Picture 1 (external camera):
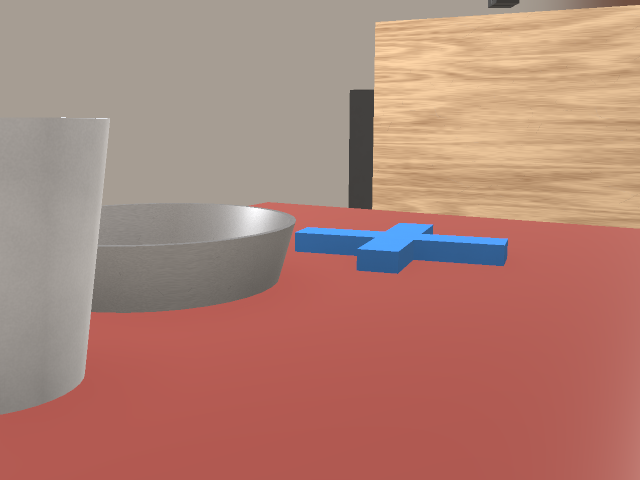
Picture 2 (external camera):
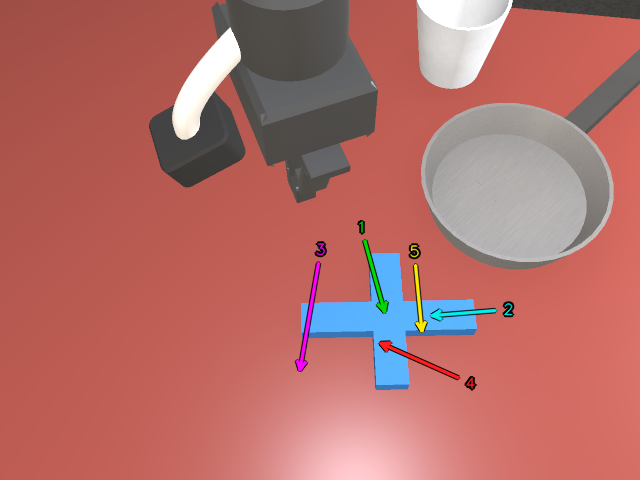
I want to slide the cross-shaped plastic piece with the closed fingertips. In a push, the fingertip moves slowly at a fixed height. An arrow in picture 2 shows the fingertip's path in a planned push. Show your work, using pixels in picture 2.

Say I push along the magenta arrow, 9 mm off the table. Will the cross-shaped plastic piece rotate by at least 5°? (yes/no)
Center of mass: (387, 319)
Path: (318, 263) to (300, 369)
Looking along the push, its line passes 64 mm right of the center of mass.
Pushing on the right turns it counterclockwise.
Answer: yes
